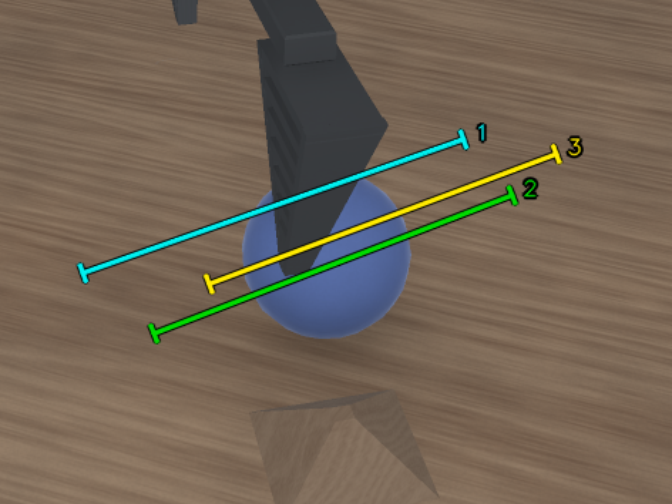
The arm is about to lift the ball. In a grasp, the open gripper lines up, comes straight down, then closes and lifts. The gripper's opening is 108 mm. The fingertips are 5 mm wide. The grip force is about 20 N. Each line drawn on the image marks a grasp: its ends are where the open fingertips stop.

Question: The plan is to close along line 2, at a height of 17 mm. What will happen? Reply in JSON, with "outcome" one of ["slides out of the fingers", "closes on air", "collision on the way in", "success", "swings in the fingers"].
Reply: {"outcome": "success"}
